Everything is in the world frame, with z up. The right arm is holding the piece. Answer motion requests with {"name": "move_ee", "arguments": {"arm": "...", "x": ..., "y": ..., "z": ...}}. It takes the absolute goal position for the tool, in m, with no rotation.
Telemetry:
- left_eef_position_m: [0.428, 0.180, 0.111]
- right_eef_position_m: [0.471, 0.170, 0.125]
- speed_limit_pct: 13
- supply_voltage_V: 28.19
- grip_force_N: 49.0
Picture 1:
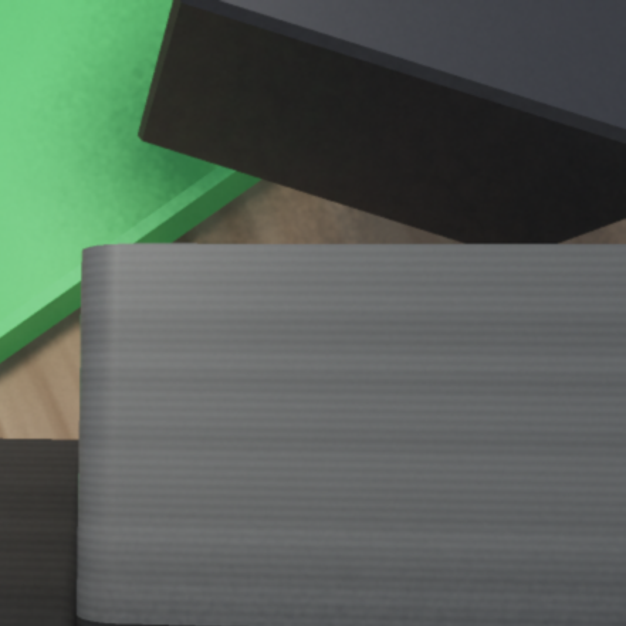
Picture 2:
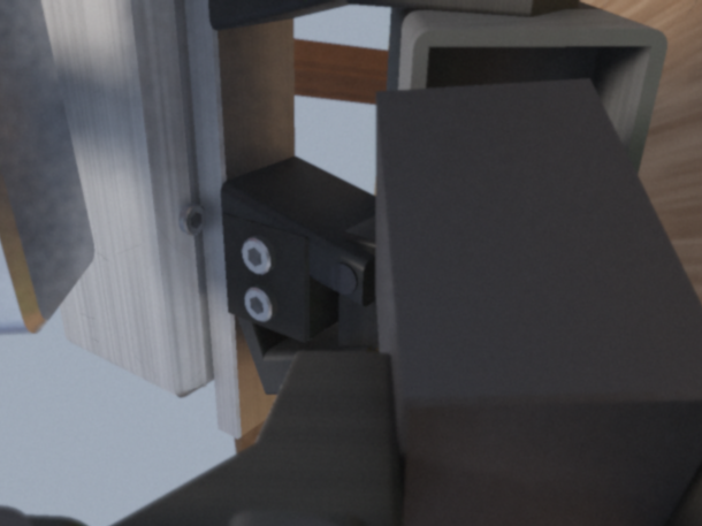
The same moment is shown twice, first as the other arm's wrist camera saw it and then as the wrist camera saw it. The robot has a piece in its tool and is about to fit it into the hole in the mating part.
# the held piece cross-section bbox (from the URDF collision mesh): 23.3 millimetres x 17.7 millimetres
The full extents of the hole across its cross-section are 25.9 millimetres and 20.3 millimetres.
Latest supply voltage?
28.19 V
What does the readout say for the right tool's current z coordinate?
0.125
